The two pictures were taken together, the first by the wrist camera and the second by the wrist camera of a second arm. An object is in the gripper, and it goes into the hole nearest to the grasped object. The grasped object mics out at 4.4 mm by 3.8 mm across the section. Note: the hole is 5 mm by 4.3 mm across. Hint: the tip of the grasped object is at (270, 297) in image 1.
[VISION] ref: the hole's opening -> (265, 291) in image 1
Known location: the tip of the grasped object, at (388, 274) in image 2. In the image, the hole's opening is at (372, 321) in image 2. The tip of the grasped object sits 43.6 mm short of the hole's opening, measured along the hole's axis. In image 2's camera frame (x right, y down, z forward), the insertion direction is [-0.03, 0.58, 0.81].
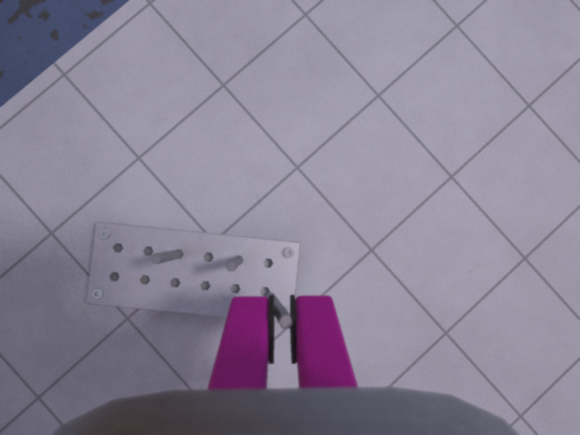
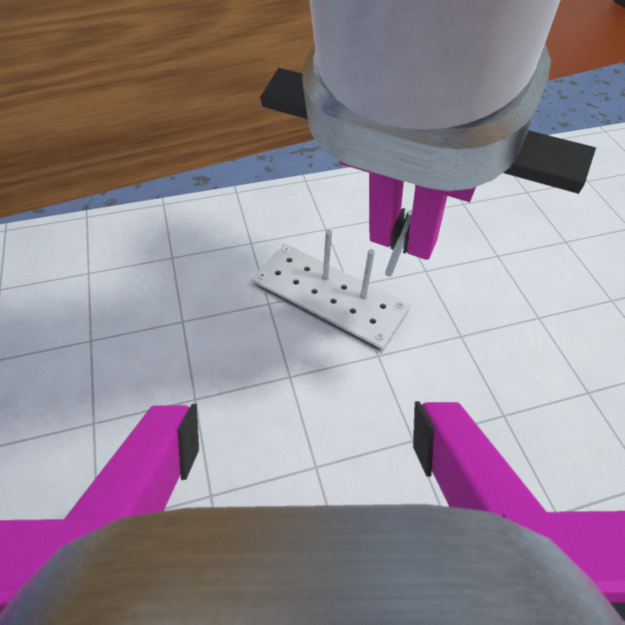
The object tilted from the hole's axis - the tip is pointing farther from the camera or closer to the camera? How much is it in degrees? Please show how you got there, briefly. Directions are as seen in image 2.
Tip at (388, 274)
30 mm back along its center line: (402, 238)
If it were straight, that would be at (397, 236)
The difference has a component of 1.0 px closer to the camera
At about 1.4 px/mm, that's 1.0 / 1.4 = 0.7 mm
Its back end leans asin(0.7 / 30) = 1° that way, so its tip points farther from the camera
Answer: 1 degree farther
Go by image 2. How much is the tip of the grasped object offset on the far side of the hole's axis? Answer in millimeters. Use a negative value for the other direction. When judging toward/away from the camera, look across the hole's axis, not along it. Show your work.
Tip at (388, 274), hole at (372, 321)
Gap along the axis ≈ 43.6 mm
Pushed straight in, it lands at (378, 318)
Its miss has a component of 3.3 px farther from the camera
Scale that way ≈ 1.29 px/mm
Offset = 3.3 / 1.29 = 2.6 mm
Answer: 2.6
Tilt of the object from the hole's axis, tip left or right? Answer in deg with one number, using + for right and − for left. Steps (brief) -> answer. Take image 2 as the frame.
Tip at (388, 274)
30 mm back along its center line: (402, 238)
If it were straight, that would be at (397, 236)
The difference has a component of 5.1 px right
At about 1.98 px/mm, that's 5.1 / 1.98 = 2.6 mm
Its back end leans asin(2.6 / 30) = 5° that way, so its tip points left
Answer: -5
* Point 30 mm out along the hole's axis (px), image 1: (264, 300)
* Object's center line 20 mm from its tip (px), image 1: (275, 305)
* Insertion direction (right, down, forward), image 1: [-0.04, 0.05, 1.00]
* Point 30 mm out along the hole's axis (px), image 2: (379, 291)
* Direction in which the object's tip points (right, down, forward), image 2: [-0.10, 0.54, 0.83]
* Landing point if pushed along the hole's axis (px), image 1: (269, 285)
